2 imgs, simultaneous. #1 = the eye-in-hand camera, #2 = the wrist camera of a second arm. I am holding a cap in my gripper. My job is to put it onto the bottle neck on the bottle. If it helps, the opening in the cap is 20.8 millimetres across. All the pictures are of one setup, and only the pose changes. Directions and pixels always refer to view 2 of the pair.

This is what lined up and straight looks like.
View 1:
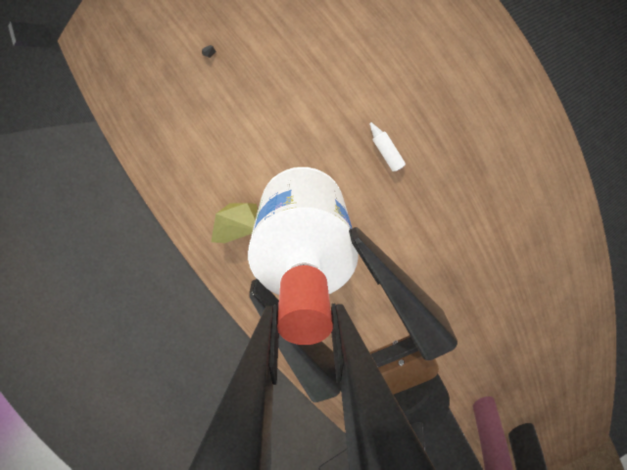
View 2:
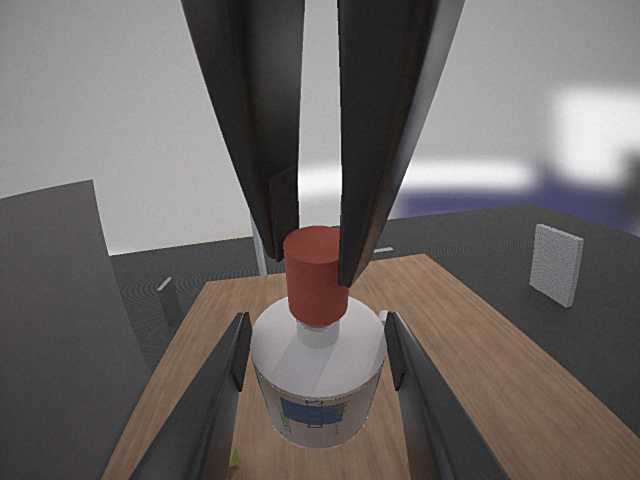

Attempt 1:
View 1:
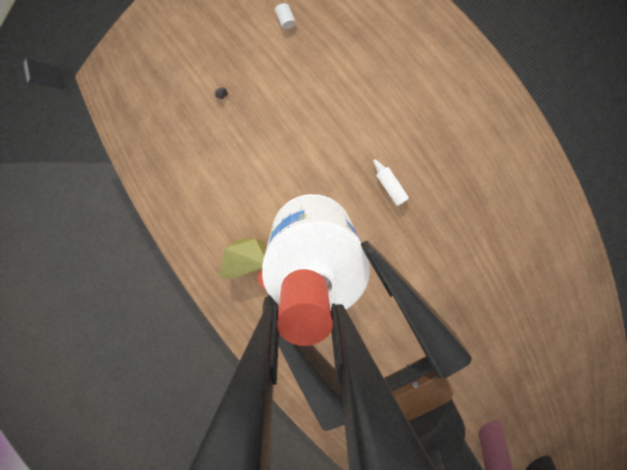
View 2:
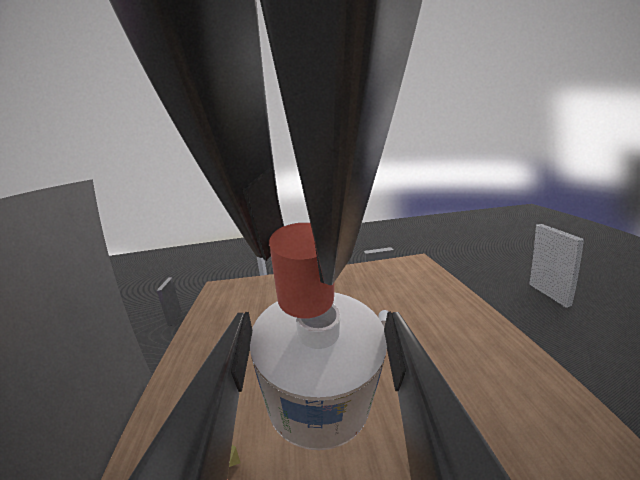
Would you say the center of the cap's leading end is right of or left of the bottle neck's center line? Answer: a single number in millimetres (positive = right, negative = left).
-5.4
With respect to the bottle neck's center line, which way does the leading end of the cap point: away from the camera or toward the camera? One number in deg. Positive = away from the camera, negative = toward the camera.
1.5
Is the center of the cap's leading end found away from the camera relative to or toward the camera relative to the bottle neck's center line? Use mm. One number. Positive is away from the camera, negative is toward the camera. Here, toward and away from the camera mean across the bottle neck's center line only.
6.1
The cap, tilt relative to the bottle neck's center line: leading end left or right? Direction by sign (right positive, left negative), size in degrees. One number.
1.0
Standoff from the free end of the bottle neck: 4.8 mm

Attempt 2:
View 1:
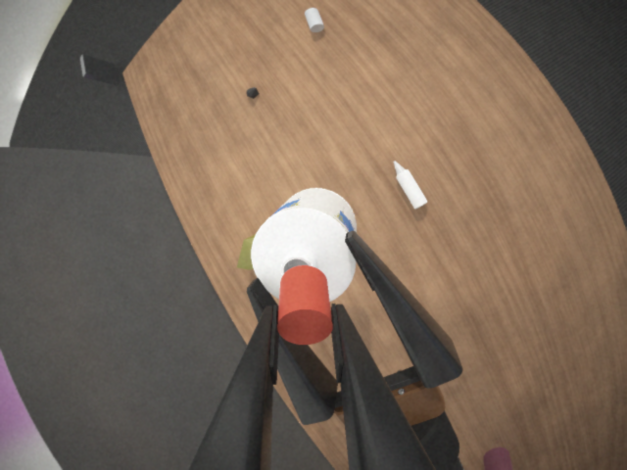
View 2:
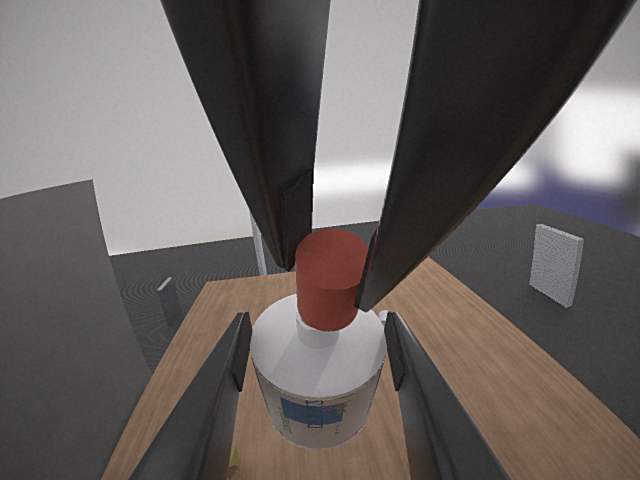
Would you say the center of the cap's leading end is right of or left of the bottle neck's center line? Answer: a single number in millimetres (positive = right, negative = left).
4.2
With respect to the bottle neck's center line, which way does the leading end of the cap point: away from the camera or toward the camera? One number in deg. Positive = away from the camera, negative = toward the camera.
16.3
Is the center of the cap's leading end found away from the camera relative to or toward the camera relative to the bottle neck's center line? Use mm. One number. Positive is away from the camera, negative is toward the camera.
-4.1
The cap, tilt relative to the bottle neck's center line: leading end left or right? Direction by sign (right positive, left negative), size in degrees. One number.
-2.6
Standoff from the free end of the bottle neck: 10.8 mm

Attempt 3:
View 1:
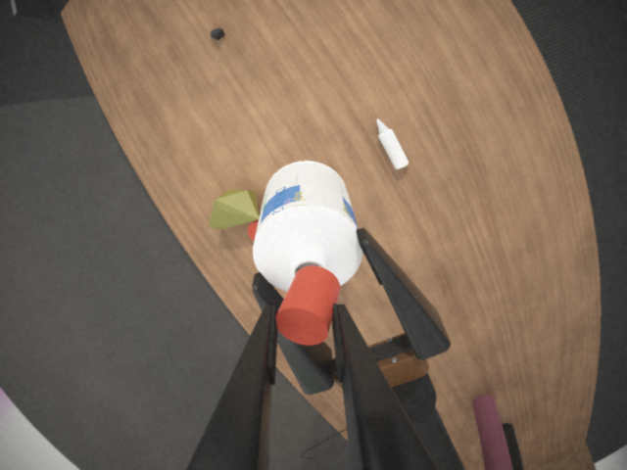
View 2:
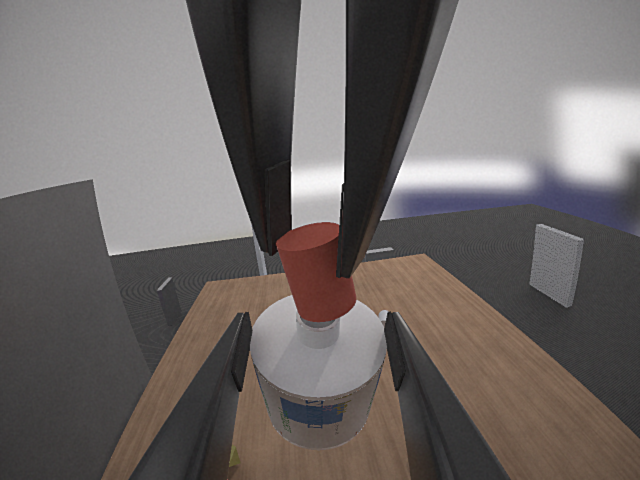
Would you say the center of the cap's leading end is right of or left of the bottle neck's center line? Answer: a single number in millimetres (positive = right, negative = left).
3.7
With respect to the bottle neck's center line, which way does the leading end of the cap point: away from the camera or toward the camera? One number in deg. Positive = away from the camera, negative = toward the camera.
-9.9
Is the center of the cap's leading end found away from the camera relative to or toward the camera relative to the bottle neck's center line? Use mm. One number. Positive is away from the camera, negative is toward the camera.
-2.0
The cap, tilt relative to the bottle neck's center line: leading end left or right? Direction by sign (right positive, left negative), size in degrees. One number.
13.2
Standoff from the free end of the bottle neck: 8.9 mm

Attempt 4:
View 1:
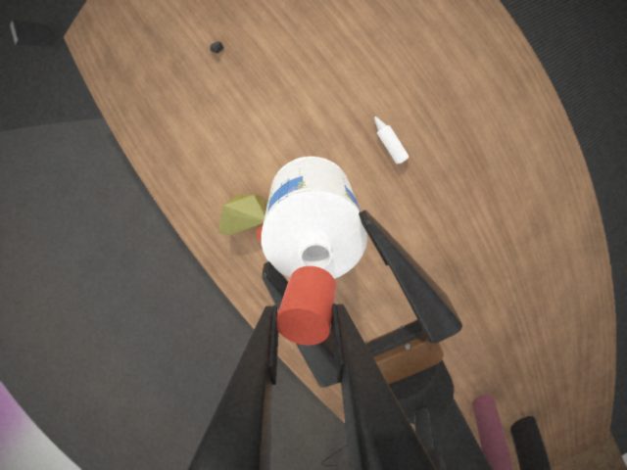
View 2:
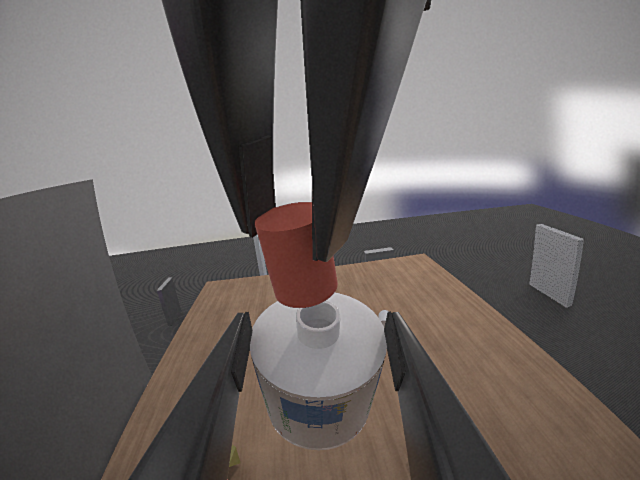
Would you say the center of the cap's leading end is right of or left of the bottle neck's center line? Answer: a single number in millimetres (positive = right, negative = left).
-4.9
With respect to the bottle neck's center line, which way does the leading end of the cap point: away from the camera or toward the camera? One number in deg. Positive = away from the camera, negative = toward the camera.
-6.3
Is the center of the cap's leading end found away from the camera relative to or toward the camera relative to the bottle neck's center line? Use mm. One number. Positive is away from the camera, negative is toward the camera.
-2.9
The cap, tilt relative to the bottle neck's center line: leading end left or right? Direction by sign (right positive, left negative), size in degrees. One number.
9.0
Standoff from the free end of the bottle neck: 18.6 mm
